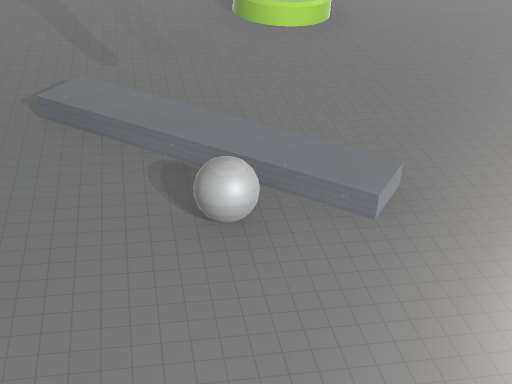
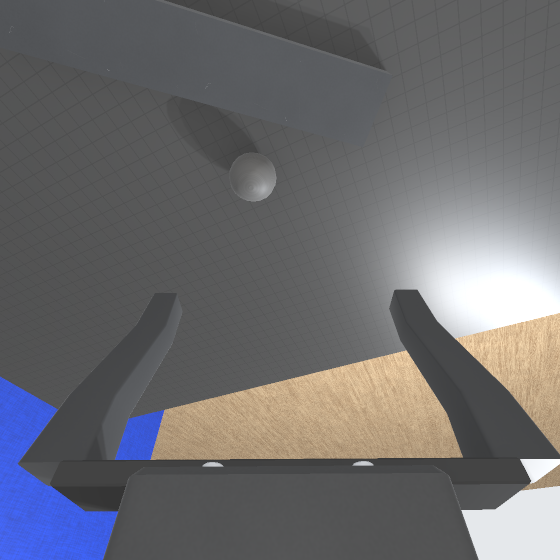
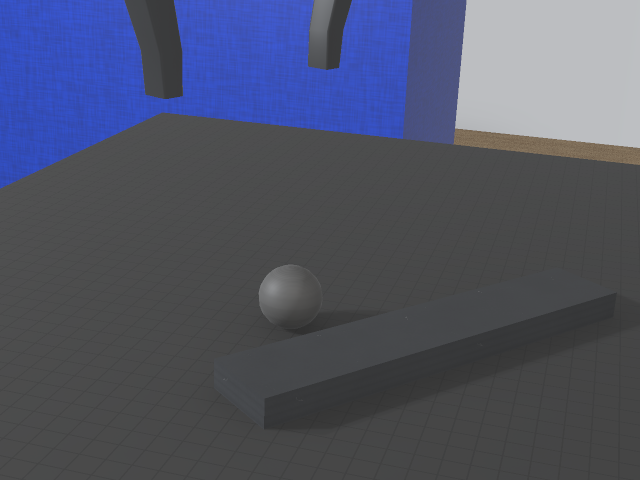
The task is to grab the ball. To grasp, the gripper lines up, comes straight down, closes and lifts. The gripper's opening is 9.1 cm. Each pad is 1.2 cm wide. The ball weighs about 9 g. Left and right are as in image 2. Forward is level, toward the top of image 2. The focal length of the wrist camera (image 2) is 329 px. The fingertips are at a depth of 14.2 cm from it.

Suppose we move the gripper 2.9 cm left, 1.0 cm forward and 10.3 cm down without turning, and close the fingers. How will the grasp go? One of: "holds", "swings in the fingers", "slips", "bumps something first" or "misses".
holds

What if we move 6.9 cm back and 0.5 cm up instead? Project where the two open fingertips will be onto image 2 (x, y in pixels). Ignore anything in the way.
(202, 397) and (366, 395)

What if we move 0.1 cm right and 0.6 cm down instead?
(184, 293) and (390, 290)

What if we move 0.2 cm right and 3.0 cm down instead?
(198, 261) and (380, 258)

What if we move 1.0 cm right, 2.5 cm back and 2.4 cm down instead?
(217, 305) and (387, 302)

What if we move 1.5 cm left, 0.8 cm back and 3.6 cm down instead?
(171, 266) and (343, 263)

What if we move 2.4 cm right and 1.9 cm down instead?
(238, 275) and (431, 272)

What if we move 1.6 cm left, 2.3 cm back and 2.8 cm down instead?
(171, 296) and (339, 294)
